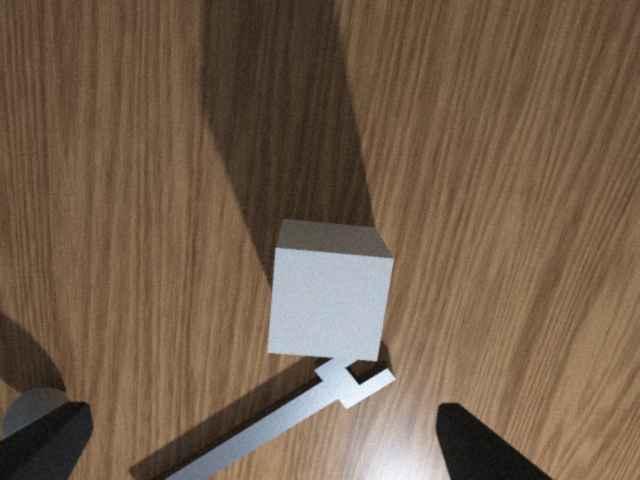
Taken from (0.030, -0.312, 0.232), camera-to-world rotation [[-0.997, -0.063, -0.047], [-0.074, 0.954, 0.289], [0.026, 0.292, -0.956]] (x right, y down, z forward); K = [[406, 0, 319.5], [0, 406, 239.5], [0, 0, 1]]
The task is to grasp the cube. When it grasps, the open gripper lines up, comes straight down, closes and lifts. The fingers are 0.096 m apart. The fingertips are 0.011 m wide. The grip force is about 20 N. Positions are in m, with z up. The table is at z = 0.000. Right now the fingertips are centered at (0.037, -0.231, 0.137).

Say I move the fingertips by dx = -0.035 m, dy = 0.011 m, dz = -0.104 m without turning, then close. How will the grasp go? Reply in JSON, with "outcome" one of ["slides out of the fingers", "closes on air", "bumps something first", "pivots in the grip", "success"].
{"outcome": "success"}

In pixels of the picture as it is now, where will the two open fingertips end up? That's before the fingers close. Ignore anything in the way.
(260, 298) and (439, 300)

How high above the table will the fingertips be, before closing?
0.034 m

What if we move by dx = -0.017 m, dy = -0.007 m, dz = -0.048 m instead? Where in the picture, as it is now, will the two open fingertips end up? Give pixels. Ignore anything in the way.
(199, 315) and (445, 318)

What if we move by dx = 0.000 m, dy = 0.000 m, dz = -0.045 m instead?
(151, 333) and (402, 335)
